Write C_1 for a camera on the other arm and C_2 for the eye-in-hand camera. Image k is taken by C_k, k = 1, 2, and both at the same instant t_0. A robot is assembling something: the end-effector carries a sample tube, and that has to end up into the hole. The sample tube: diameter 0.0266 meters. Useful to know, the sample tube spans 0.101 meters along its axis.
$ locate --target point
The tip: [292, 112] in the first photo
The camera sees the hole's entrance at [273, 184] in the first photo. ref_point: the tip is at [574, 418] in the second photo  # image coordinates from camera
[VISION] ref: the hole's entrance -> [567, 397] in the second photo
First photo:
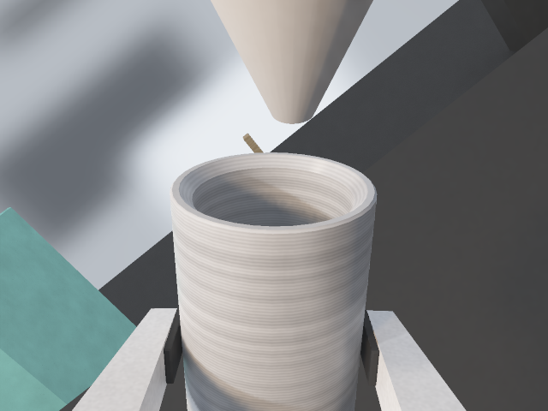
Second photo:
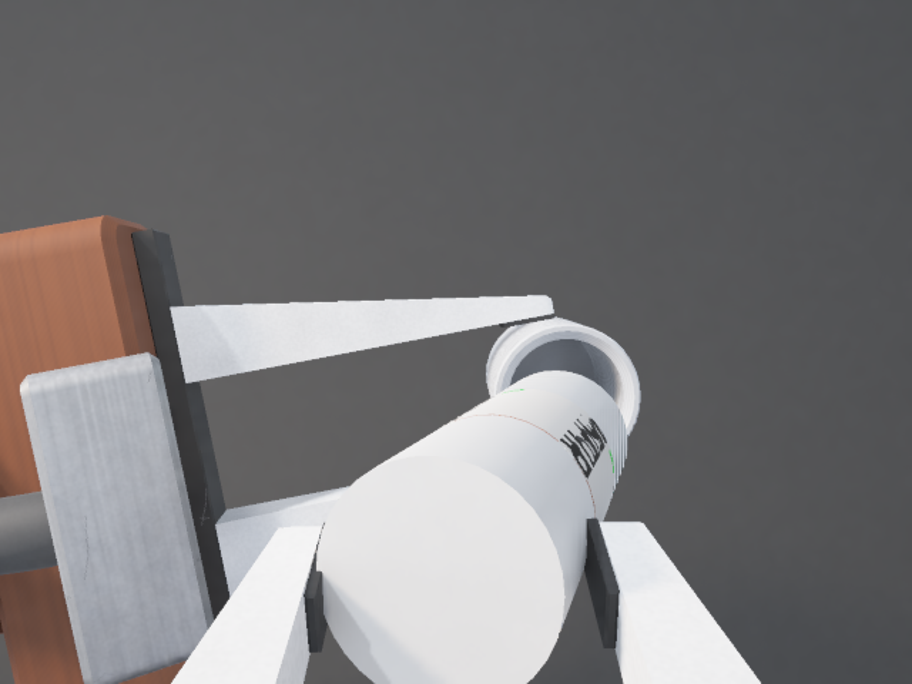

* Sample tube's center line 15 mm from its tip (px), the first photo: [292, 16]
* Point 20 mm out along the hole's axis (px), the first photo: [274, 61]
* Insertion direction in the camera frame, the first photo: [-0.01, 0.91, 0.41]
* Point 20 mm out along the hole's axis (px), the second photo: [580, 410]
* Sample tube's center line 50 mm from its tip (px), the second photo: [530, 471]
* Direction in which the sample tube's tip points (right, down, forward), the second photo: [0.28, -0.08, 0.96]
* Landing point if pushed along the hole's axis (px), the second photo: [567, 410]
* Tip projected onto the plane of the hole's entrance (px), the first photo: [290, 185]

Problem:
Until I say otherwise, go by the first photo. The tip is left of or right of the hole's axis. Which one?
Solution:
Right

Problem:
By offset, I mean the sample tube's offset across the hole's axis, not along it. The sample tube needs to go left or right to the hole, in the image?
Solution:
Left

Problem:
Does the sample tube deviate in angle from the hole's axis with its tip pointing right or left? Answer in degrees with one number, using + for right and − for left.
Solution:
2

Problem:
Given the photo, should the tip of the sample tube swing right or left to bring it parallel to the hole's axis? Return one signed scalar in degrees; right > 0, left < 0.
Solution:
-2

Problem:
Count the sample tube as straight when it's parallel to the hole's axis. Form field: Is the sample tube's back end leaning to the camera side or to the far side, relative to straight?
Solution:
The back end leans 16° to the camera side.

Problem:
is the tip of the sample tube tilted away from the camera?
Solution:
yes
